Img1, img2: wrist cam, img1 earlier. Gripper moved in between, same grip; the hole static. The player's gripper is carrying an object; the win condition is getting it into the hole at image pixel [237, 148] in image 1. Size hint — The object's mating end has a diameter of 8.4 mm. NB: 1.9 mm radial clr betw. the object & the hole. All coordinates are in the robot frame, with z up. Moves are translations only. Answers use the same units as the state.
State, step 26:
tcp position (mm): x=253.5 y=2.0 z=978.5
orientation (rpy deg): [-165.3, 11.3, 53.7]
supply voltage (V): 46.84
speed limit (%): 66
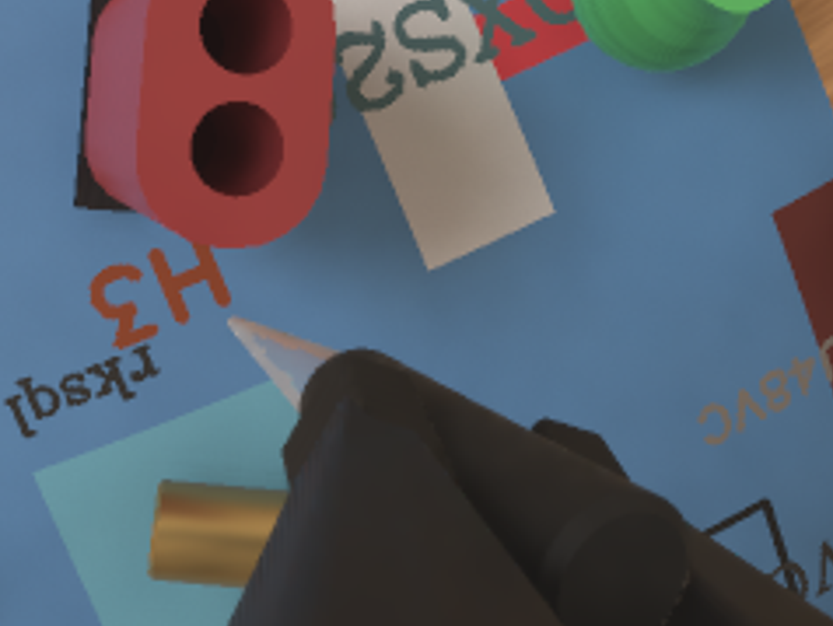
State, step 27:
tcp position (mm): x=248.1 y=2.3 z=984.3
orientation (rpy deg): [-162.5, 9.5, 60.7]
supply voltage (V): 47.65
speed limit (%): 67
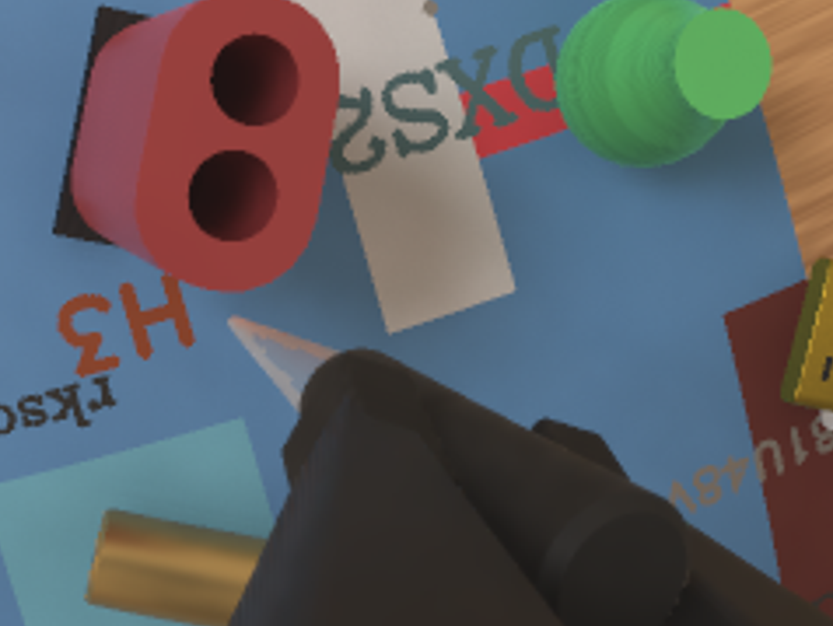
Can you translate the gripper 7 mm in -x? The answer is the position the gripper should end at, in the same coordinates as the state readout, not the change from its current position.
x=241.1 y=2.3 z=984.3
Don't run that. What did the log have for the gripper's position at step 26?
x=253.5 y=2.0 z=978.5
